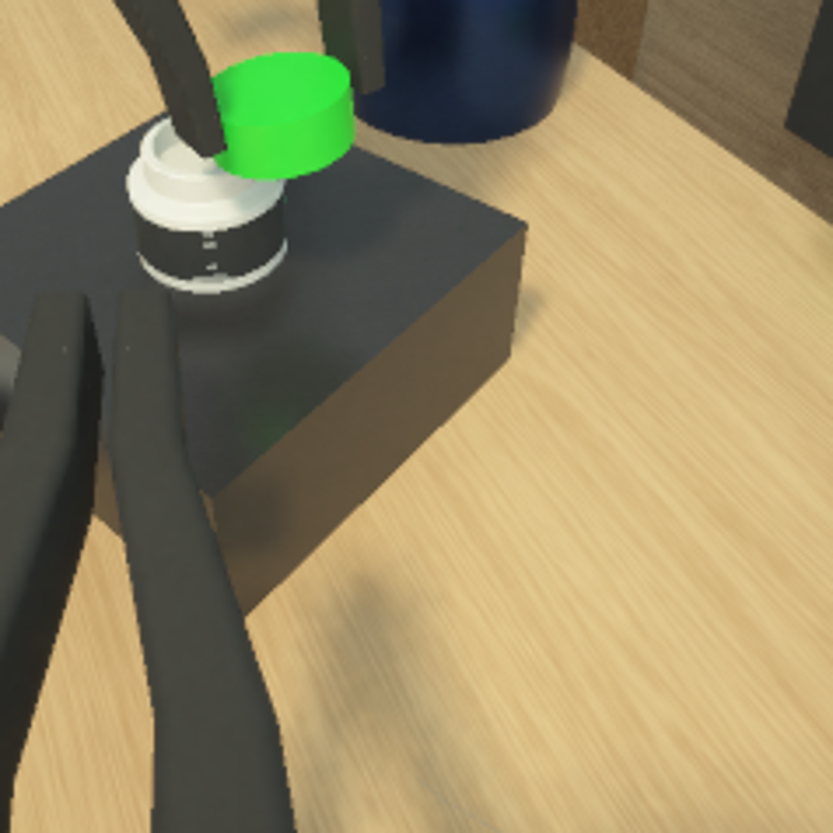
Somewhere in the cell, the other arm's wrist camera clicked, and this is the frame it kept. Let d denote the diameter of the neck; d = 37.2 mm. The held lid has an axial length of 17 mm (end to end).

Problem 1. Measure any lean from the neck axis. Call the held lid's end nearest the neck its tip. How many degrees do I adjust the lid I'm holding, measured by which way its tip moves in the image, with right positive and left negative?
-6°
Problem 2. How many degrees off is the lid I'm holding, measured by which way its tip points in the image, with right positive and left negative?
6°
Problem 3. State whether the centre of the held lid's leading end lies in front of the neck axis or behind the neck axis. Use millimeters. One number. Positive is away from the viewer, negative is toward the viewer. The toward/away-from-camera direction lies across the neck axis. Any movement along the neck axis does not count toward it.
-17.1
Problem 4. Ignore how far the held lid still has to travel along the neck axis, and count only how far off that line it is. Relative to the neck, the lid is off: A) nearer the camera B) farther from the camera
A
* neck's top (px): x=202, y=141
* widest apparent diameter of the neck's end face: 119 px
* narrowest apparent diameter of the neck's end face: 66 px
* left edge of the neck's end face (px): x=143, y=145
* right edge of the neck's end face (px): x=261, y=136
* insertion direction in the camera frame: [0.08, 0.78, 0.62]
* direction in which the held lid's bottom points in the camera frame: [0.18, 0.80, 0.57]
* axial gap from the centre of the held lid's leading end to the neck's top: 9.8 mm
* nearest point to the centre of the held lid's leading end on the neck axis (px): x=199, y=113
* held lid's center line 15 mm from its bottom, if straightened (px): x=280, y=93
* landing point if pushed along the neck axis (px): x=283, y=168
